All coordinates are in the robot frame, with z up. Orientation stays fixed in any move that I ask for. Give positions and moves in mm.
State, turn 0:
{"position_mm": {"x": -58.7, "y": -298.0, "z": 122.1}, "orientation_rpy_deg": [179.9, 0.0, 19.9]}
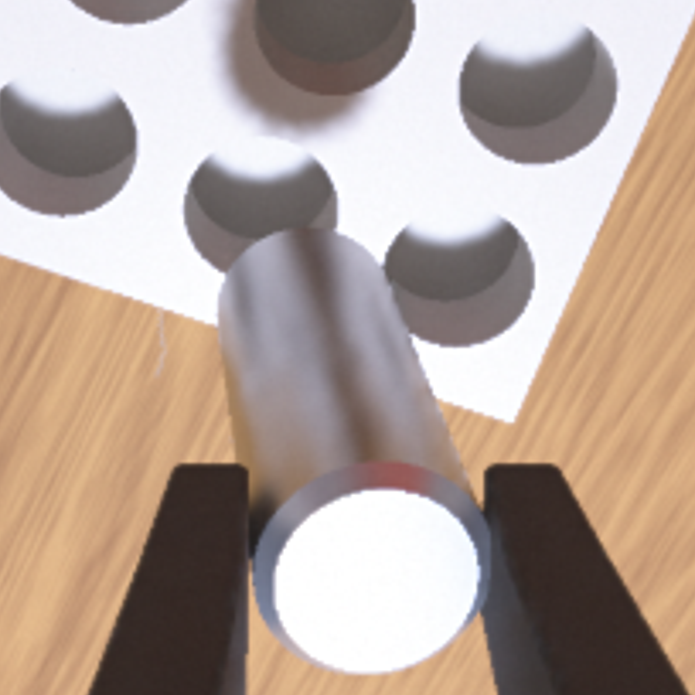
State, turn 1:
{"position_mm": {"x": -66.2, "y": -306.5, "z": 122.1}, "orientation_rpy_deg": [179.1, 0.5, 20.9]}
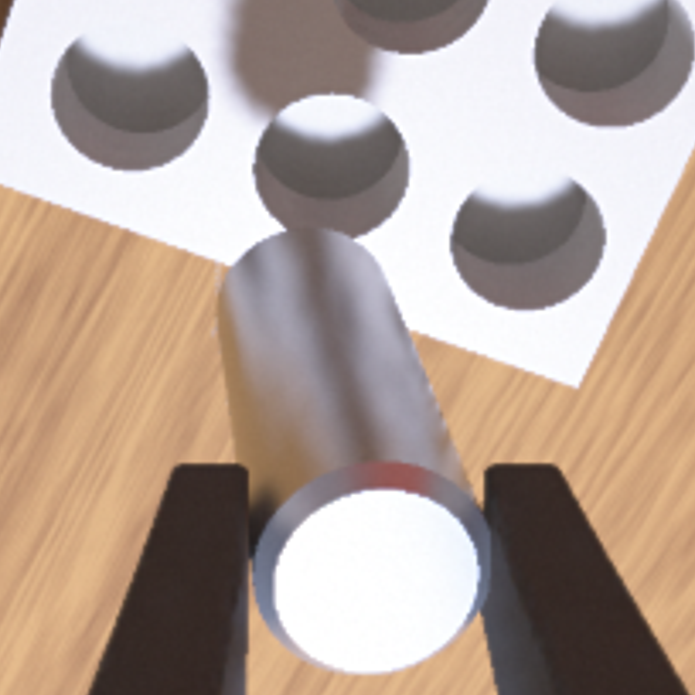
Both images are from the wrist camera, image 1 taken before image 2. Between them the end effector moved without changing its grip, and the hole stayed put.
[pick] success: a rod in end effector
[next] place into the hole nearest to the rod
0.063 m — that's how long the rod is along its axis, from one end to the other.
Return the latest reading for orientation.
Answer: [179.1, 0.5, 20.9]

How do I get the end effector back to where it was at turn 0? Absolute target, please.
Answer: {"x": -58.7, "y": -298.0, "z": 122.1}
